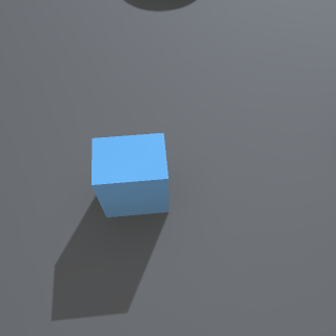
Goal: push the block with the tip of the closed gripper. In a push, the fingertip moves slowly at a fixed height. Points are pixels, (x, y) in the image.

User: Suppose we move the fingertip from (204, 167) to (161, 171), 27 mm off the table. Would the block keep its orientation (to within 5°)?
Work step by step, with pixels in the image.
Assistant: In the image, it goes mostly left.
The center of mass is at (133, 177). Projected to the push's height, it's at (132, 173).
The push's line passes through the center of mass.
Pushing left, through the center of mass, slides it with almost no turn.
Answer: Yes
